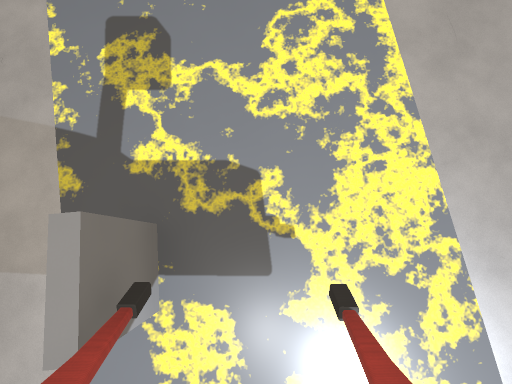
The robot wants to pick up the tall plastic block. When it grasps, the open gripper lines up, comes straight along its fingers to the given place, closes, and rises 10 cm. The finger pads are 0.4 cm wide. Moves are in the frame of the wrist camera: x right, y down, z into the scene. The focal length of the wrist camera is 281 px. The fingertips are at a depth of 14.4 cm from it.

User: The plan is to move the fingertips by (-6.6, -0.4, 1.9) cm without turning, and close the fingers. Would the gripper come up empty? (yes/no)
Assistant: no

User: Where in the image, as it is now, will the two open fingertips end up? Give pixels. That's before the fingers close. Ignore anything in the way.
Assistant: (51, 269) and (206, 271)

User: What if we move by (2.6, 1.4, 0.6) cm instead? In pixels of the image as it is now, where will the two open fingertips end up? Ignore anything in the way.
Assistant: (204, 309) and (375, 311)

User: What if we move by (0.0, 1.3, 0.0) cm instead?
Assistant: (151, 312) and (329, 314)
